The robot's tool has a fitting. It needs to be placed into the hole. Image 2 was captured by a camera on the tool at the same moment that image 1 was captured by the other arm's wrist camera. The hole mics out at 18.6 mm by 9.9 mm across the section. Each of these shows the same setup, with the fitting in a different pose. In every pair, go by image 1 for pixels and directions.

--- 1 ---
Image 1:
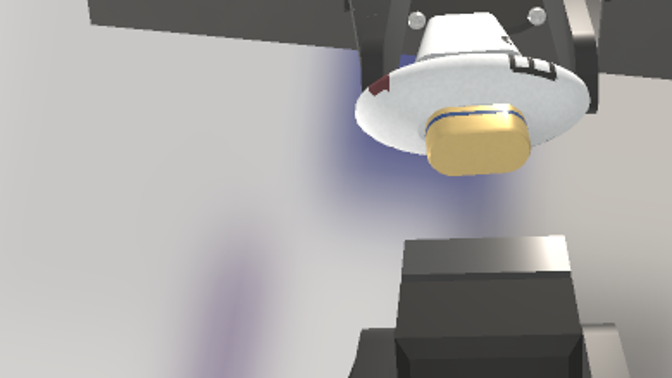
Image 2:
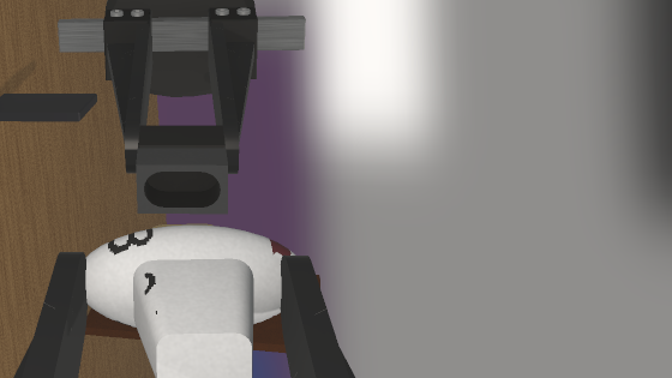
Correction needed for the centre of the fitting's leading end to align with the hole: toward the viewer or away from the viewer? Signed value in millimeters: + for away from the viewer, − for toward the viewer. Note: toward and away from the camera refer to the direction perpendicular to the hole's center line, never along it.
5
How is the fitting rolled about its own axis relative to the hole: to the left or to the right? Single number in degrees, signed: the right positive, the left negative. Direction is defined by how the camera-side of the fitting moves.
0
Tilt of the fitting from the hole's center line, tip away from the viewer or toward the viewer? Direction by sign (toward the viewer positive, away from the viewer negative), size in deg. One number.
-10
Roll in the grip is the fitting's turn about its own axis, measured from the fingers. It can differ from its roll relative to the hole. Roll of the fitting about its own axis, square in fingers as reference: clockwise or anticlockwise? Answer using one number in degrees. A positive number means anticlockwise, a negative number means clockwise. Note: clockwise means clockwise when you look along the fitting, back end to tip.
0
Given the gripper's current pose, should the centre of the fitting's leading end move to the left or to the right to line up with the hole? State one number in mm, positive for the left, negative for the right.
0

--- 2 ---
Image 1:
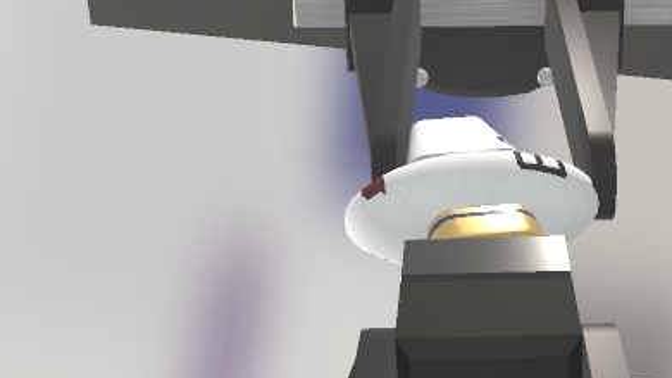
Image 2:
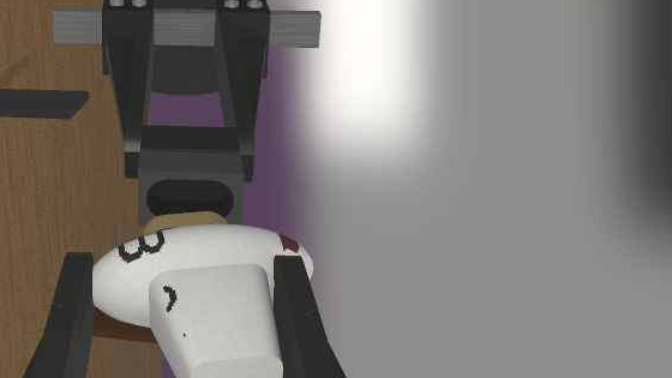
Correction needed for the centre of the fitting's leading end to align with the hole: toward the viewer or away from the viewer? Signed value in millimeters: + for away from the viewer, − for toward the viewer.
-2
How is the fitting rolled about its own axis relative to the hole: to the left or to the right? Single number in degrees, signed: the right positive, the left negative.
2
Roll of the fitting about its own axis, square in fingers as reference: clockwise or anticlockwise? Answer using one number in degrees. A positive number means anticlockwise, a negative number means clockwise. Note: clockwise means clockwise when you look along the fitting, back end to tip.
0
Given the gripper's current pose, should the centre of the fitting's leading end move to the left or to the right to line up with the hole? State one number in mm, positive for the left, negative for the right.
1

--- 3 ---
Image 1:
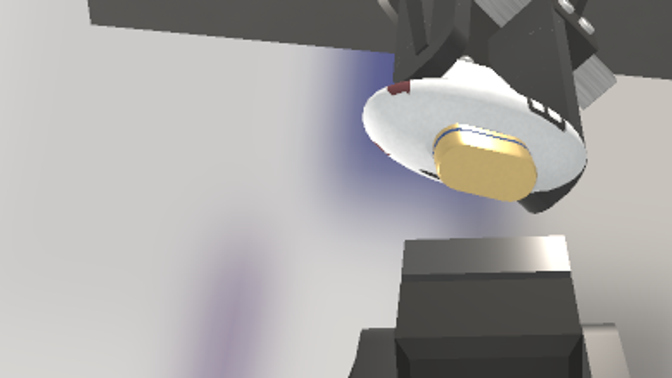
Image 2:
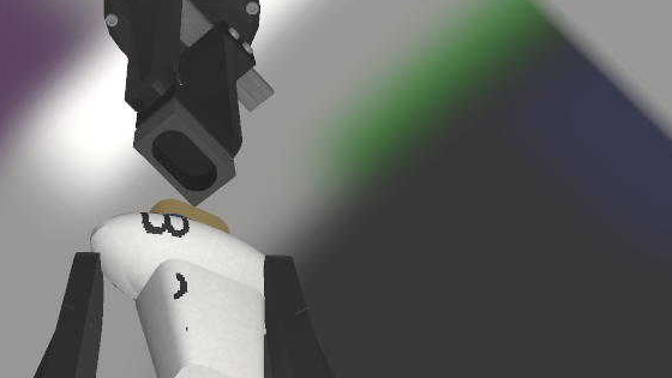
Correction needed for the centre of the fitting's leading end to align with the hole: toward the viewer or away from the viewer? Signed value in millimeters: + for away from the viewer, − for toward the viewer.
1
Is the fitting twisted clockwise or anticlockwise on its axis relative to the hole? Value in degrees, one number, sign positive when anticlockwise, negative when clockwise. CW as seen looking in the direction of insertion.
19
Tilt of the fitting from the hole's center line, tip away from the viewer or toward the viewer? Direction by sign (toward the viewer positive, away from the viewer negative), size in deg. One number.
0
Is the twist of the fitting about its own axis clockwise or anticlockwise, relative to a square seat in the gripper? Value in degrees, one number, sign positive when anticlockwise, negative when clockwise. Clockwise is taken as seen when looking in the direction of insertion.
-29
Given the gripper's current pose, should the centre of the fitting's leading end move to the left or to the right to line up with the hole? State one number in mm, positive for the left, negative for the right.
1
